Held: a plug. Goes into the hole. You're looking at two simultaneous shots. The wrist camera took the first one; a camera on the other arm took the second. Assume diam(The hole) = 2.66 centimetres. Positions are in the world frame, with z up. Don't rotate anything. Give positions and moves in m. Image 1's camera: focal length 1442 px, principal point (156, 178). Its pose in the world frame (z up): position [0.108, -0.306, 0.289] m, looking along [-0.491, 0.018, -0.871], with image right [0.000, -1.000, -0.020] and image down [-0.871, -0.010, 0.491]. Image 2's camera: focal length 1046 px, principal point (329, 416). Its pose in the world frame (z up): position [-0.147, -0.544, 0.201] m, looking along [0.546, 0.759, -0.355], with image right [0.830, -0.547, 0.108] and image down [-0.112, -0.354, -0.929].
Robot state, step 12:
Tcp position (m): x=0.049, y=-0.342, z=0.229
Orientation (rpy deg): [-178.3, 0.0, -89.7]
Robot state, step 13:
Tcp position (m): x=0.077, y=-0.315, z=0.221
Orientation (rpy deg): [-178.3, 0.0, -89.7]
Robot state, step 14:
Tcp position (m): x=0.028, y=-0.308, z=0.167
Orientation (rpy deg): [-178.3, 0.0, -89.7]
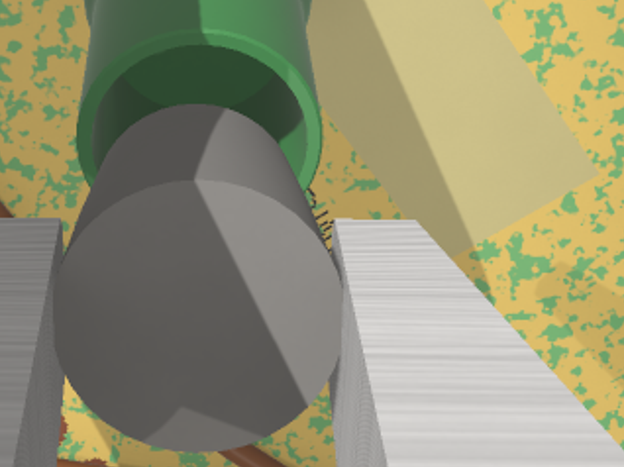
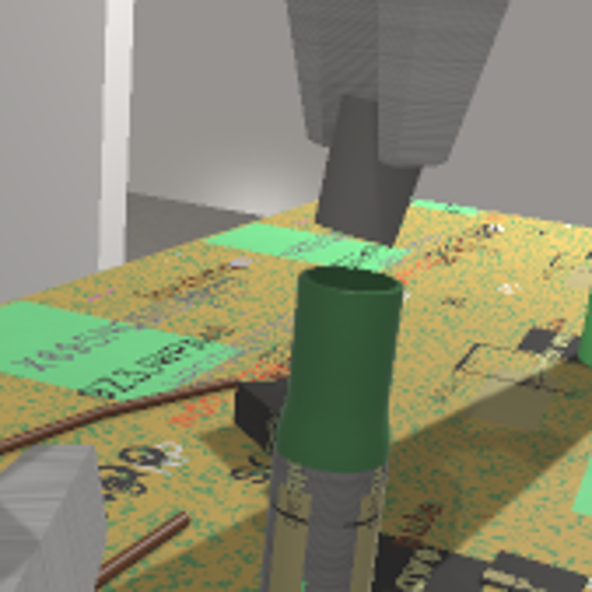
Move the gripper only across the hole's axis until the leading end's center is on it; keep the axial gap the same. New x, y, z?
x=0.029, y=-0.308, z=0.167
